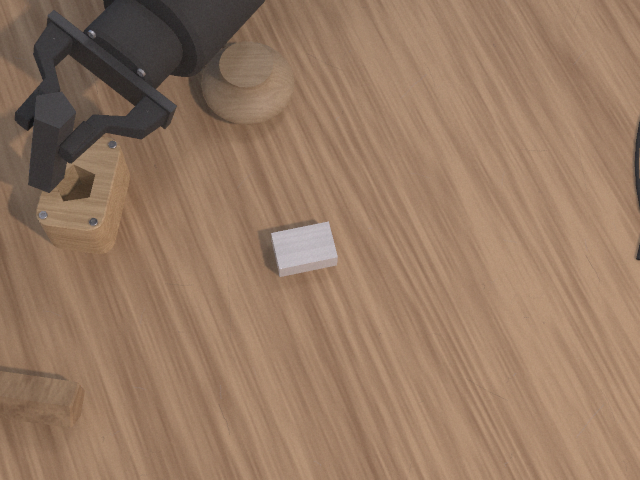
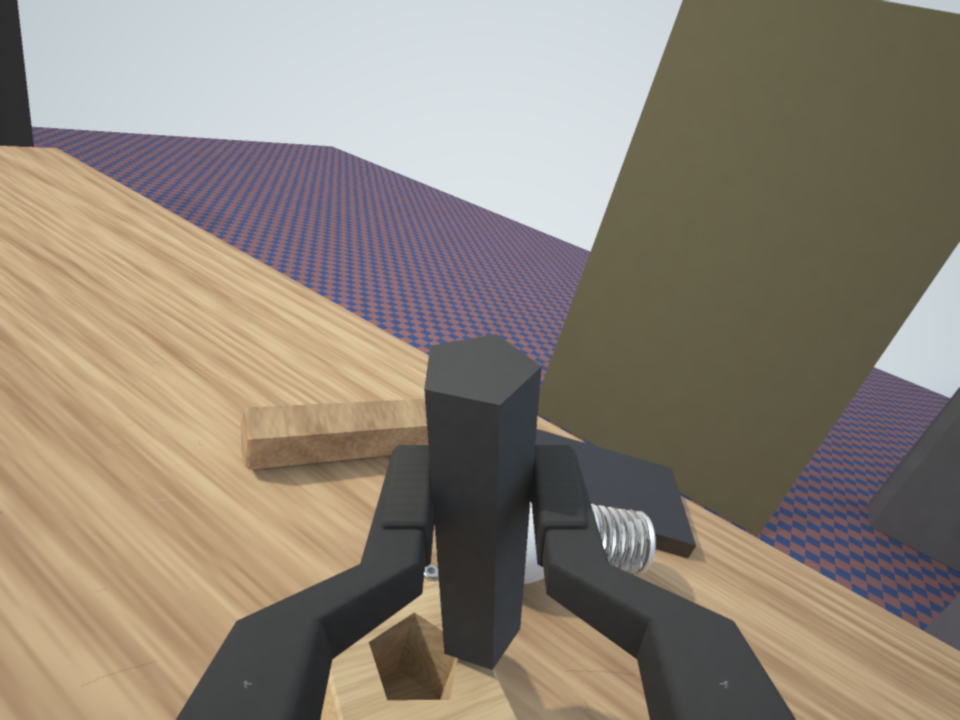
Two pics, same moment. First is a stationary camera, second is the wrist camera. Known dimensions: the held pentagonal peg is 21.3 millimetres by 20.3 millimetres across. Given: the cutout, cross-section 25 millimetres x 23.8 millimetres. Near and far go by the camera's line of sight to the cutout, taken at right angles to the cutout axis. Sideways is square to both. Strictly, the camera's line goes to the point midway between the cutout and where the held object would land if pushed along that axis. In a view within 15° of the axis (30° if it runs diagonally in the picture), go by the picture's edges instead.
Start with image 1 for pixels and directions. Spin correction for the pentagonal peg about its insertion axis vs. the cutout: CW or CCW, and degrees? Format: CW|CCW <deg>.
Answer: CCW 26
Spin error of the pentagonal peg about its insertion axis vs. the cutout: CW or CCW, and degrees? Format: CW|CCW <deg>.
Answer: CW 26
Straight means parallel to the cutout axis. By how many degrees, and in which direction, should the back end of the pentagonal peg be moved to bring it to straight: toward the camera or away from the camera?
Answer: 10°, away from the camera
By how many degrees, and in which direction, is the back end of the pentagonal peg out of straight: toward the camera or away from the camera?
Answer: 10°, toward the camera
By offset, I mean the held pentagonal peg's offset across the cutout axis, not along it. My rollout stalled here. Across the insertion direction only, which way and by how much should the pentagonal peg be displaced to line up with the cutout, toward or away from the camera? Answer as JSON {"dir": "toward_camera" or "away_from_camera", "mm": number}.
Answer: {"dir": "toward_camera", "mm": 10}
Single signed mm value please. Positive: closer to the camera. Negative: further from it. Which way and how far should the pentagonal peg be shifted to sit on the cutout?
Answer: 10
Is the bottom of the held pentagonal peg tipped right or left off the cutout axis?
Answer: Left
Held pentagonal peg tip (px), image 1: (44, 176)
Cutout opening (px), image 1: (74, 183)
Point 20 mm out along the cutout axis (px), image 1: (67, 168)
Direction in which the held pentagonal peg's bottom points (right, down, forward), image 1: [-0.30, 0.33, 0.89]
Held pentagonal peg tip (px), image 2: (479, 629)
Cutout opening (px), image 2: (416, 657)
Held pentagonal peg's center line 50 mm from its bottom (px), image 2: (478, 507)
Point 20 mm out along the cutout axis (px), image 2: (433, 607)
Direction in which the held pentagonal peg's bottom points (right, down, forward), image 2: [0.00, 0.82, 0.58]
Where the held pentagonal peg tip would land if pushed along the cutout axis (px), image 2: (474, 639)
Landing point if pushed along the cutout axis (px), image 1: (46, 179)
